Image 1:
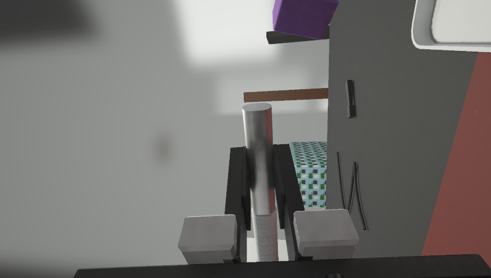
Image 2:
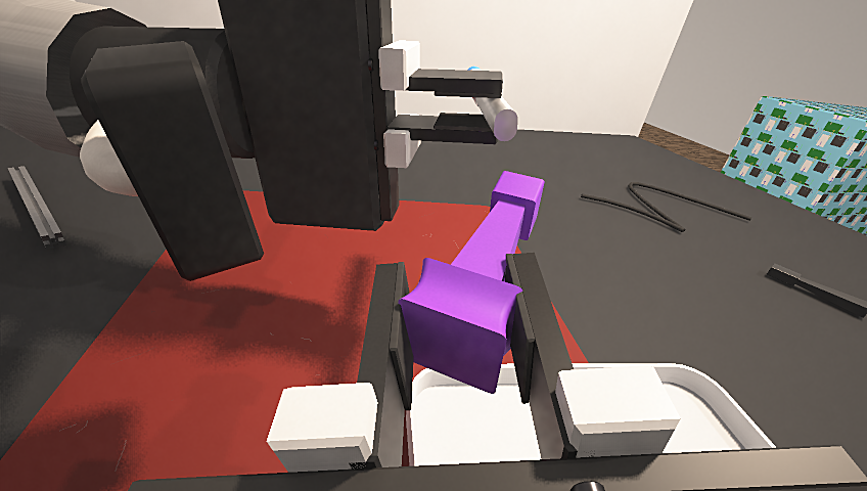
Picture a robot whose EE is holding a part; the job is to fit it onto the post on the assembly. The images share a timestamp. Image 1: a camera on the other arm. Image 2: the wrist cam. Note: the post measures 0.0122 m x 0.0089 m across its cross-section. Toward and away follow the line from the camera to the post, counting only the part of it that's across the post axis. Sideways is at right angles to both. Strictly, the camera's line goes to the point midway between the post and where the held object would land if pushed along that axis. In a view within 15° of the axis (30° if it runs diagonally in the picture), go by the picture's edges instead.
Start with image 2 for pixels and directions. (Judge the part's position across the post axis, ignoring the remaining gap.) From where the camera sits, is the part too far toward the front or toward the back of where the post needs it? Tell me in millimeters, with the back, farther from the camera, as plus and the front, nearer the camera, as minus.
+13.8 mm

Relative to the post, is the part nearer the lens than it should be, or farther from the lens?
Farther

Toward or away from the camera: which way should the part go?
Toward the camera

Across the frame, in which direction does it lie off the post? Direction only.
left

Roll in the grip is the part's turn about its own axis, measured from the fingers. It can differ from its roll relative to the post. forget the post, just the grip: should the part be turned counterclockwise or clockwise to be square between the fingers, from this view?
counterclockwise

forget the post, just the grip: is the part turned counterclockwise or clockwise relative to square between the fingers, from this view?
clockwise

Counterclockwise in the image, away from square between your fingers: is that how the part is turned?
No

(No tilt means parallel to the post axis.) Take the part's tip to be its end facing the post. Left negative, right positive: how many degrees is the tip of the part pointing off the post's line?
30°

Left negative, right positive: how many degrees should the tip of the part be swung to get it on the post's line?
-30°
